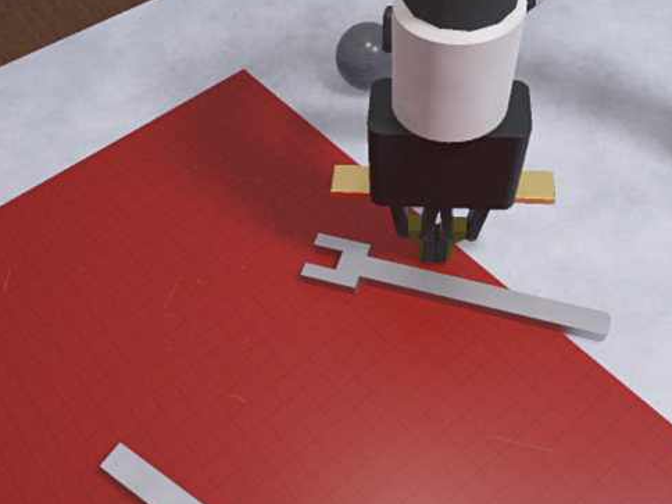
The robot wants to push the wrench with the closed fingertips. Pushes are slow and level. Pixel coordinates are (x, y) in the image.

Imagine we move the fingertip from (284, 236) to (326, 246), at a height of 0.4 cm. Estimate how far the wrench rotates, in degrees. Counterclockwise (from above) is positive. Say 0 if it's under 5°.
0
